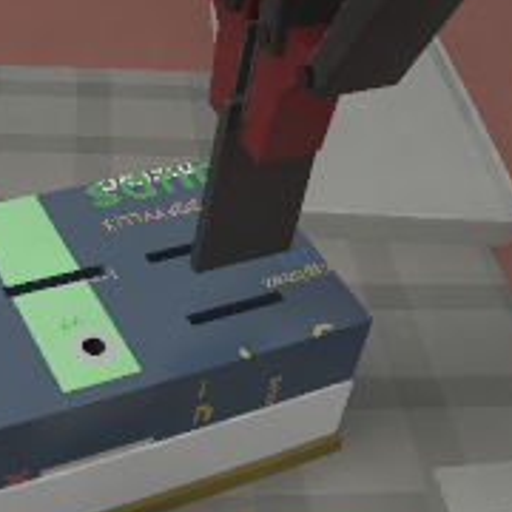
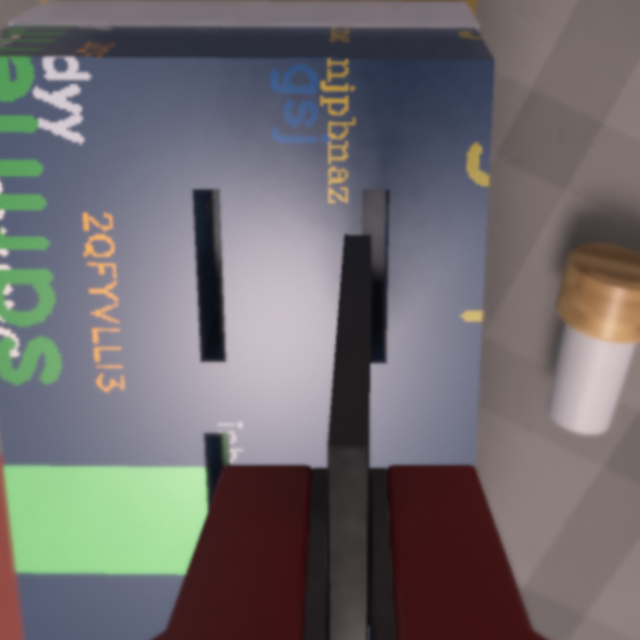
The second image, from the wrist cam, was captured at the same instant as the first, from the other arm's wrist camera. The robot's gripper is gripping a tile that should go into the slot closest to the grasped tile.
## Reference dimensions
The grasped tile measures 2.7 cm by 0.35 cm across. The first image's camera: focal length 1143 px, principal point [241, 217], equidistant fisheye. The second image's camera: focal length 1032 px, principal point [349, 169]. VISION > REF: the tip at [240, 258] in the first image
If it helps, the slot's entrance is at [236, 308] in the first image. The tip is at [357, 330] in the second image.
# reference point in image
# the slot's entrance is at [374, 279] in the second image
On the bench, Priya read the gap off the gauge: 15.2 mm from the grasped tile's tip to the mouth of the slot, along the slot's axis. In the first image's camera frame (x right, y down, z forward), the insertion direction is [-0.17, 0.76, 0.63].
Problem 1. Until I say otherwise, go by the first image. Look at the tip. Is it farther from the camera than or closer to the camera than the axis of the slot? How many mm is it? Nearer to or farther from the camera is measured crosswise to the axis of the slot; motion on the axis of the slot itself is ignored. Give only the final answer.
1.6 mm farther
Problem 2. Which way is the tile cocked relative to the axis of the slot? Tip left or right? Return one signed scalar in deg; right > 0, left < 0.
0
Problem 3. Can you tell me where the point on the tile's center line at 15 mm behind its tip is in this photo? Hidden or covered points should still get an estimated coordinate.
[251, 210]
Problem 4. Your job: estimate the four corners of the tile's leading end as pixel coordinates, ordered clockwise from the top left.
[188, 265], [282, 242], [289, 251], [195, 274]
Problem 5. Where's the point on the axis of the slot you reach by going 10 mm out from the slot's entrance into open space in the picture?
[243, 279]
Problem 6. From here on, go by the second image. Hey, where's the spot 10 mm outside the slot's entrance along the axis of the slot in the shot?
[375, 309]
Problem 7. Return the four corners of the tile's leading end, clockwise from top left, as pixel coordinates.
[343, 233], [371, 234], [370, 421], [344, 421]
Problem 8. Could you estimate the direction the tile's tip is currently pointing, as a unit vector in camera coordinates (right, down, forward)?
[0.02, -0.30, 0.95]
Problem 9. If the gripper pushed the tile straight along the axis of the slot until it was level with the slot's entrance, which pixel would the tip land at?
[357, 282]
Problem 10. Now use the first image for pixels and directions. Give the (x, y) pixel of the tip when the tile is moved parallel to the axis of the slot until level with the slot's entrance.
[230, 302]
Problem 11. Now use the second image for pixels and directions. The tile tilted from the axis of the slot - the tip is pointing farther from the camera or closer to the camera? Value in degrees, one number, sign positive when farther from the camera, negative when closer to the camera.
1
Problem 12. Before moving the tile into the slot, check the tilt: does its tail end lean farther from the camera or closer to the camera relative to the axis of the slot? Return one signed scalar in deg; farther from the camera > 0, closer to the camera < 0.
-1
